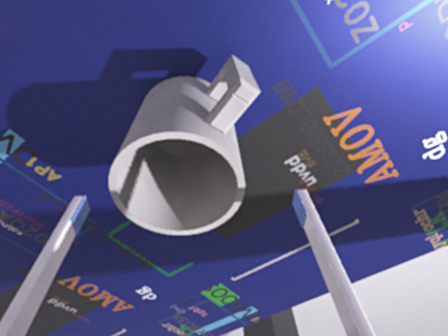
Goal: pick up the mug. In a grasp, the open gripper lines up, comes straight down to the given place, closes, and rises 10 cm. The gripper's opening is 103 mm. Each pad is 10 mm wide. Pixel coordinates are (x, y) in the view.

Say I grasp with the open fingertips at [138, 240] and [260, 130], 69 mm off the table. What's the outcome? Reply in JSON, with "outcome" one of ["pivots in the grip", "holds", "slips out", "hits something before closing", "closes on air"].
{"outcome": "holds"}
